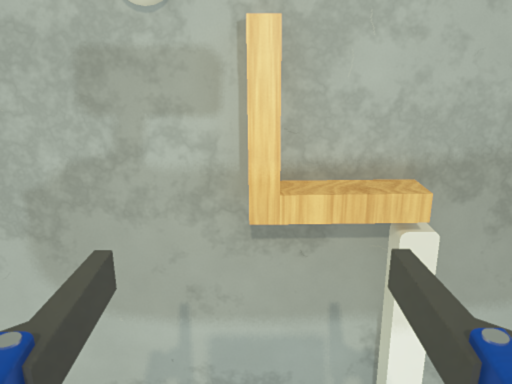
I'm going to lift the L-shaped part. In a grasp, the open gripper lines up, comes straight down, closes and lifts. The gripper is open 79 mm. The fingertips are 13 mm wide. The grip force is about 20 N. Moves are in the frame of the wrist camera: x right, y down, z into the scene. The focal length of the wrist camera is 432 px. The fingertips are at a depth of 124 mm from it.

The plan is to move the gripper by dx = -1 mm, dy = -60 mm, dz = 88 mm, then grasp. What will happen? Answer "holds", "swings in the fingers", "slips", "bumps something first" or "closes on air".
holds

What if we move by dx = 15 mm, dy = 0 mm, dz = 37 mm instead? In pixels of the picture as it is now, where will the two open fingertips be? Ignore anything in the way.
(188, 252) and (400, 251)
